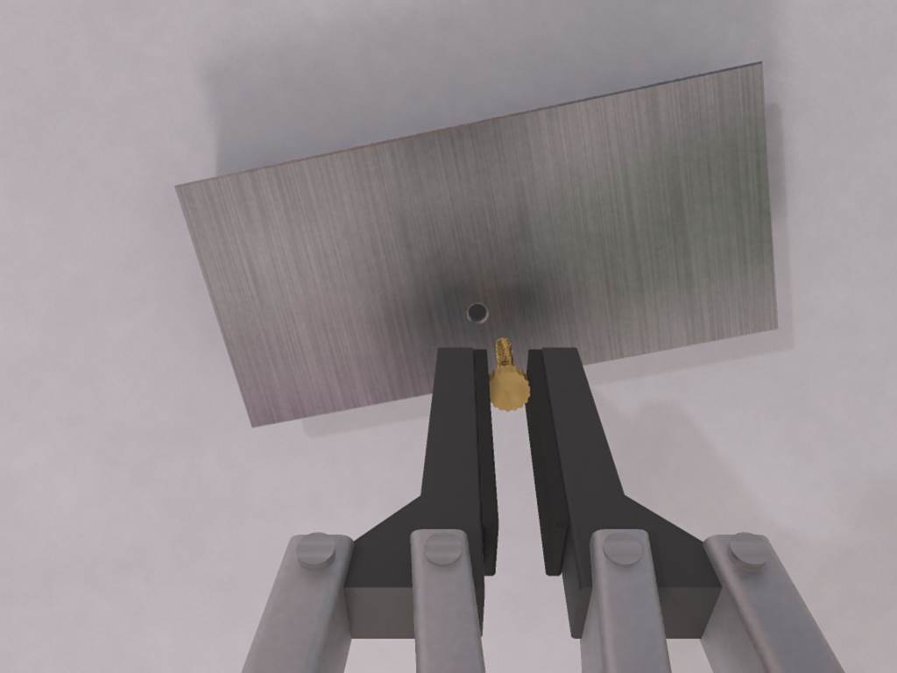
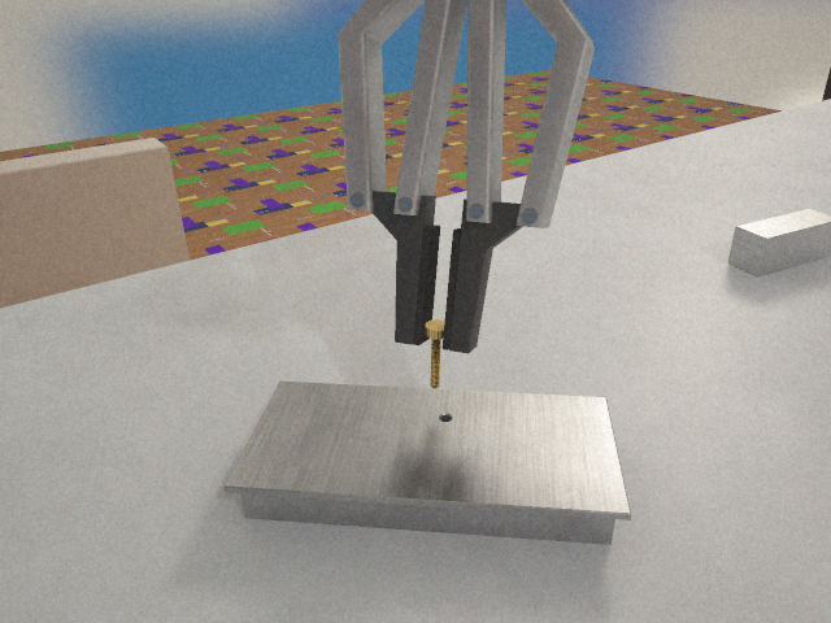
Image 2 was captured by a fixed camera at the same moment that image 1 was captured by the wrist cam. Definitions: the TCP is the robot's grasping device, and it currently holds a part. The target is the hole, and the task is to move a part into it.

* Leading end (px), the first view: [503, 344]
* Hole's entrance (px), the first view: [477, 313]
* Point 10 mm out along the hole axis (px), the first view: [479, 328]
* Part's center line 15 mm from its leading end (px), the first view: [506, 373]
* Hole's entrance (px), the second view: [445, 417]
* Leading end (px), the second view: [434, 386]
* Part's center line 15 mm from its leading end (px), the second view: [436, 346]
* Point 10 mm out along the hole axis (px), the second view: [445, 391]
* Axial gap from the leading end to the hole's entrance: 8.7 mm
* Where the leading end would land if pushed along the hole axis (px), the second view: [435, 408]
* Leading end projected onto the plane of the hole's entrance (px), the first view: [500, 330]

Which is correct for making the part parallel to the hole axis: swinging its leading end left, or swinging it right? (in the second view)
Right

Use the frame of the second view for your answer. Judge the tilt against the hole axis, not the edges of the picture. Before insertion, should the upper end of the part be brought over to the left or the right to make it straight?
left

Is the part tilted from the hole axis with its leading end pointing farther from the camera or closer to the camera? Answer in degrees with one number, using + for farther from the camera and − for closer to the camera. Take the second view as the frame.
0

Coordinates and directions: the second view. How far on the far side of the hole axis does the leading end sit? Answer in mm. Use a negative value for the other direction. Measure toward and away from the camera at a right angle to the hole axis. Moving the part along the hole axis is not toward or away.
4.8

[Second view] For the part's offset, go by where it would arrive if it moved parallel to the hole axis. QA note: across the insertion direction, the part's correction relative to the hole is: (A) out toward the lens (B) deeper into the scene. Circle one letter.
A
